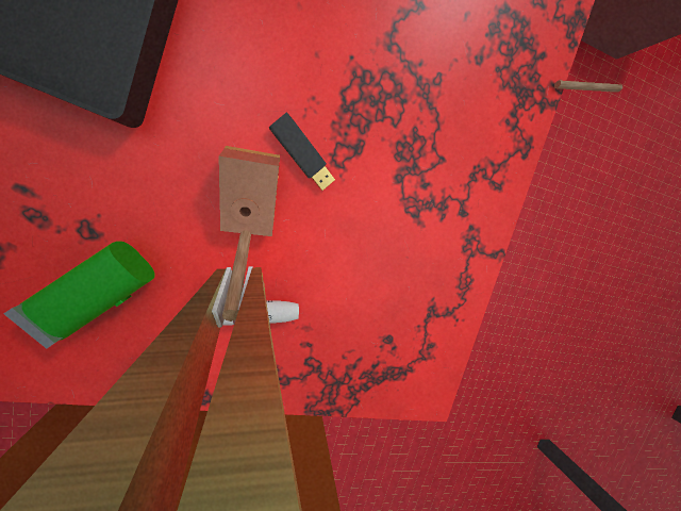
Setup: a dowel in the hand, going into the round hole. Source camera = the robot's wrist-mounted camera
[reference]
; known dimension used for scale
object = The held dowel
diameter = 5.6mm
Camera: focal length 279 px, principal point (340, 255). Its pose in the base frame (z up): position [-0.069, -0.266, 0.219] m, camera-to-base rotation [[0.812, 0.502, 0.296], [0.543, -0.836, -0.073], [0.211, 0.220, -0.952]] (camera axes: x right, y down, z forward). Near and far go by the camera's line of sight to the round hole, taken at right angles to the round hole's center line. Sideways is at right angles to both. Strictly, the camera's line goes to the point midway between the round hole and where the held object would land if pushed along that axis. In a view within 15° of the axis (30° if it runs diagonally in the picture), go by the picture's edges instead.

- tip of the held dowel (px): (245, 234)
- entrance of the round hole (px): (245, 211)
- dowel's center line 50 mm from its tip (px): (234, 293)
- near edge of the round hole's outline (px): (246, 207)
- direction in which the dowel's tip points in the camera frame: [-0.20, -0.52, 0.83]
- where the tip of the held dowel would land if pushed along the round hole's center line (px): (251, 211)

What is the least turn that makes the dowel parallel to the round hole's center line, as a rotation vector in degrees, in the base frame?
[4, 0, -1]

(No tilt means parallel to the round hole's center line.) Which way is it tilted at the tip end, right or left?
left

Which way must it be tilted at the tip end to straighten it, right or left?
right

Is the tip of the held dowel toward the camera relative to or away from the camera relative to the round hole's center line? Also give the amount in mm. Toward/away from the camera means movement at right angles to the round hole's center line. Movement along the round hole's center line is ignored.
toward, 1.8 mm

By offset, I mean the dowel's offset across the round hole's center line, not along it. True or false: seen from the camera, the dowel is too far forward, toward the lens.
True

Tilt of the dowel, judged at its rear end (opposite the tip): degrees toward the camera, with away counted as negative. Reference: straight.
4.3°

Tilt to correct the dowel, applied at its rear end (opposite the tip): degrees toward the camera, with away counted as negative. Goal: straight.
-4.3°

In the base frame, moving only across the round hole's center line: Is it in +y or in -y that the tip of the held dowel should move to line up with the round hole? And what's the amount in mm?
-y, 2.5 mm

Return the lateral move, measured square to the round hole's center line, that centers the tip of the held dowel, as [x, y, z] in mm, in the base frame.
[-3.1, -2.5, -0.4]

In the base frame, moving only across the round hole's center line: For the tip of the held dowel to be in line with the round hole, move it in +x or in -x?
-x
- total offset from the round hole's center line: 4.0 mm
